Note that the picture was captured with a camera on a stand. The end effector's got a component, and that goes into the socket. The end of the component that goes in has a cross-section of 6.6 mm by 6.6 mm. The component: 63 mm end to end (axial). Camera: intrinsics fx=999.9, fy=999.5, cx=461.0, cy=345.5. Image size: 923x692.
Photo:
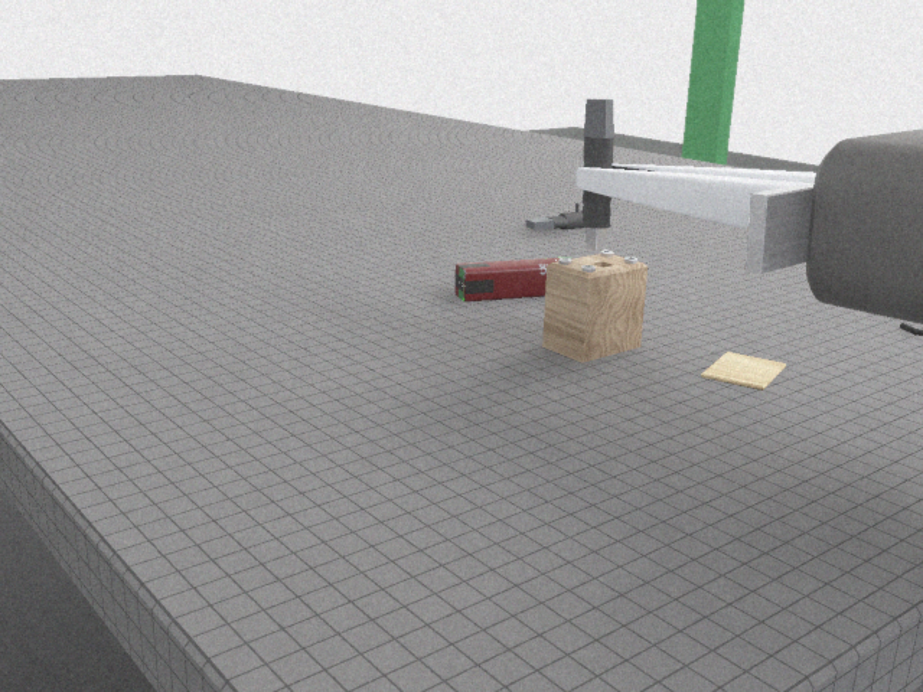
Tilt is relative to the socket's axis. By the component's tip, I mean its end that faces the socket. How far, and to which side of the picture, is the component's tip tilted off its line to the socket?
2° to the right

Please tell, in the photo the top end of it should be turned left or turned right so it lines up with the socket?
right

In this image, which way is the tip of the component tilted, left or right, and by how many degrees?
Right, 2 degrees

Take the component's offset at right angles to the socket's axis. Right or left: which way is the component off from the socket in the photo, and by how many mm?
Left, 3.7 mm
